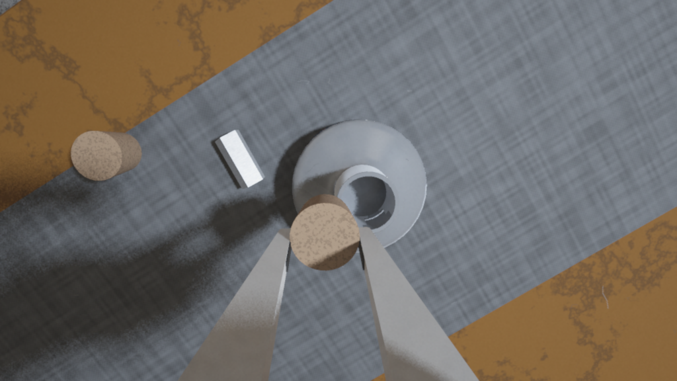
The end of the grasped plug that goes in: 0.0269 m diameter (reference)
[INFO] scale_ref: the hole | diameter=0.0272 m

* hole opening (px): (368, 203)
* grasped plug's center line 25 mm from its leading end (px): (324, 234)
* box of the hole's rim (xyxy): [340, 176, 395, 230]
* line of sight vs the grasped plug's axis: 14°
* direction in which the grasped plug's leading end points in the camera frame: [-0.03, -0.17, 0.98]
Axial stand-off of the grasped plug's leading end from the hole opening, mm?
Can't tell exactly from nearly end-on: roughly 0 to 16 mm. A side view would help.
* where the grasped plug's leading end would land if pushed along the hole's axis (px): (324, 216)
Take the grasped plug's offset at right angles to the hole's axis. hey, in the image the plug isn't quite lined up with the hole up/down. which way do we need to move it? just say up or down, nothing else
up
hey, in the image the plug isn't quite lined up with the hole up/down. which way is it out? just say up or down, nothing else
down
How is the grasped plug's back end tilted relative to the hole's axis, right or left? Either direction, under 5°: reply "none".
none
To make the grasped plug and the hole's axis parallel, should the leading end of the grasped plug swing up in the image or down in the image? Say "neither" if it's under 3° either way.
neither
